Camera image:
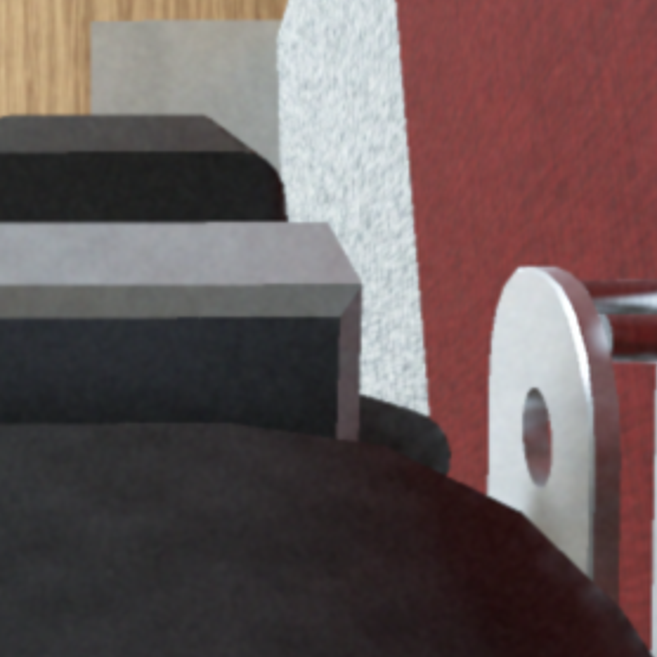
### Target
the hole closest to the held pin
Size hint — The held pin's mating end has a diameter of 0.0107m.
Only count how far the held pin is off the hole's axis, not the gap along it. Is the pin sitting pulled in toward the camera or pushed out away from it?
Pushed out away from the camera, 3 mm.
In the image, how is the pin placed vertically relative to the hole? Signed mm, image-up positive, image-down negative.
-4 mm
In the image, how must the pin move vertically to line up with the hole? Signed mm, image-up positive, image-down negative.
+4 mm
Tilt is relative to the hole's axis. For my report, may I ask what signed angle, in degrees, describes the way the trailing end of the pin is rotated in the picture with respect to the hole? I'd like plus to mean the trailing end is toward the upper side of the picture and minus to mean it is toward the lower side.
+17.3°
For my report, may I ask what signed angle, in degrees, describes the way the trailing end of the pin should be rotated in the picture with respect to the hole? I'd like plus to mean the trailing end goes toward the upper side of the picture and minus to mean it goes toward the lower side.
-17.3°
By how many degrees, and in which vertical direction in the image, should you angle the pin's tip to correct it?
17.3° up
